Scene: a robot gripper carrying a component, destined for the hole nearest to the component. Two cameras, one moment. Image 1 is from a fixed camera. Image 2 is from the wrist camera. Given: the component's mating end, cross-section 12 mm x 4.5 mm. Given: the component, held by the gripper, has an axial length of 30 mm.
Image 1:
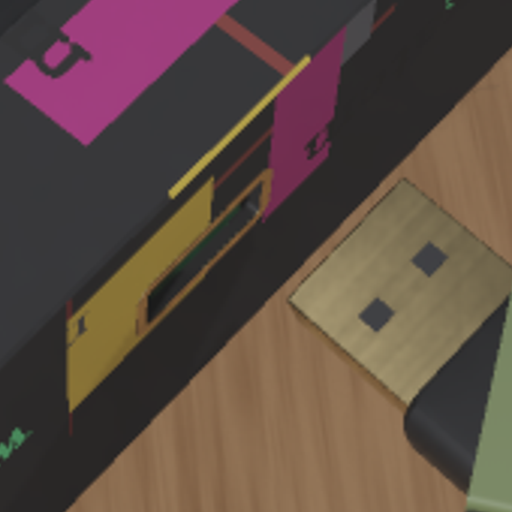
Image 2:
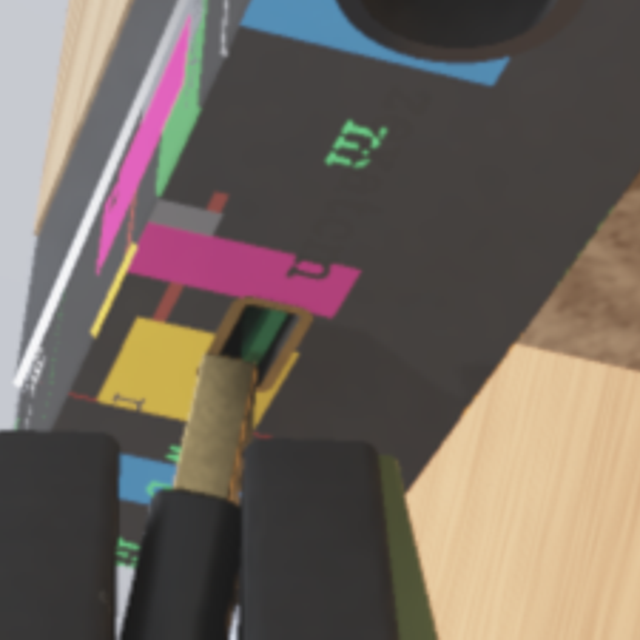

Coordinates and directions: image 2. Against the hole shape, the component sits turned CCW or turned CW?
CCW

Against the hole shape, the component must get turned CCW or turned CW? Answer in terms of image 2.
CW

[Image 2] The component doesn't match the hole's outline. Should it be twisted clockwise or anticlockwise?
clockwise

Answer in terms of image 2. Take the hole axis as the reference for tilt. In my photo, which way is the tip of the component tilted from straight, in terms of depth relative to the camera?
Toward the camera

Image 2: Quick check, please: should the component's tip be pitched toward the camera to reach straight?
No

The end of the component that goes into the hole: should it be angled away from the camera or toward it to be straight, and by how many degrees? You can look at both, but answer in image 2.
Away from the camera, 4°

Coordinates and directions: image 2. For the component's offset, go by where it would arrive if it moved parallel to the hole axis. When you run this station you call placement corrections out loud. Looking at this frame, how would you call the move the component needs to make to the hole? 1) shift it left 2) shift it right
2

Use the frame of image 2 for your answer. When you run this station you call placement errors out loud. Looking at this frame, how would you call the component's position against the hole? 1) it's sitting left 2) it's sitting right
1

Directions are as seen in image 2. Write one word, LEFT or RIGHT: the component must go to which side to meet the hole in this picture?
RIGHT

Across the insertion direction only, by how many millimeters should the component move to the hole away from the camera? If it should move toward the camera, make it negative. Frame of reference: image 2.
+6.2 mm

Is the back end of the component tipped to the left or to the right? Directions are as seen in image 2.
left

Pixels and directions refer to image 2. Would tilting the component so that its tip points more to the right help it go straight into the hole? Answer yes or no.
no
